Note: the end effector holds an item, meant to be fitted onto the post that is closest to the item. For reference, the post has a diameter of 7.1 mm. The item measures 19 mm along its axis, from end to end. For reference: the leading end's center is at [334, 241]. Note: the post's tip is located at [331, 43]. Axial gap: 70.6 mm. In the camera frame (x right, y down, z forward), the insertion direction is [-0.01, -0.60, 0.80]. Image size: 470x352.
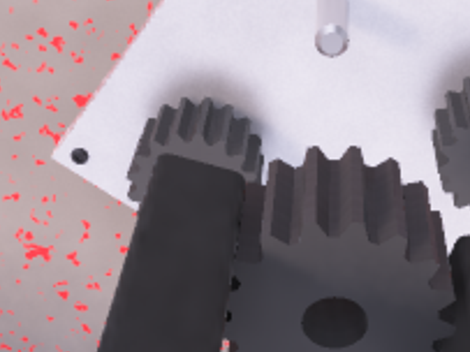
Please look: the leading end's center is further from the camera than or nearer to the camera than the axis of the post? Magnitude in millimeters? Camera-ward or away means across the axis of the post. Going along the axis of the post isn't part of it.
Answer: further, 0.3 mm

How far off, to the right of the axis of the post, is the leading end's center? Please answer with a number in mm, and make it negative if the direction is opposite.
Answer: 0.6

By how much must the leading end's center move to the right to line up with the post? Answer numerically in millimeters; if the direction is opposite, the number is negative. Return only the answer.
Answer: -0.6

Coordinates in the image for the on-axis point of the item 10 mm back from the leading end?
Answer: [334, 282]

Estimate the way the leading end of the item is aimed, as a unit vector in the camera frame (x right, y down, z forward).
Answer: [-0.01, -0.60, 0.80]

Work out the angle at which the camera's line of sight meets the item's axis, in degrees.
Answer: 34.5°

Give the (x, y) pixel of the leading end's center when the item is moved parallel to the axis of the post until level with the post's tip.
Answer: [334, 44]

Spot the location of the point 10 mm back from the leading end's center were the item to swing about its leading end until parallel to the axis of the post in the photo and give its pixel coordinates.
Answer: [334, 282]
